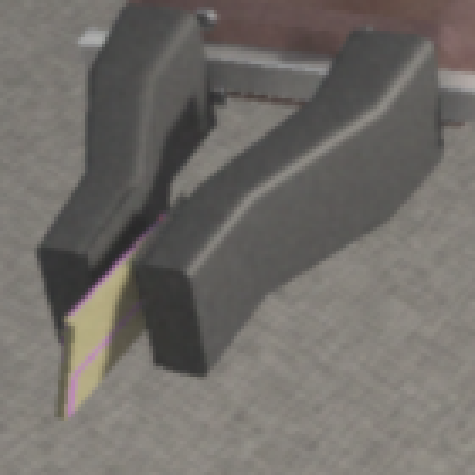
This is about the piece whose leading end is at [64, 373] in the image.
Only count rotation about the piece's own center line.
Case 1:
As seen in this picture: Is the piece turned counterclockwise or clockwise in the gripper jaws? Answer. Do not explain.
clockwise
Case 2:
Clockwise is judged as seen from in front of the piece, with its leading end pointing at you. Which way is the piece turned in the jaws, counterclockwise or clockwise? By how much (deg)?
16.9° clockwise
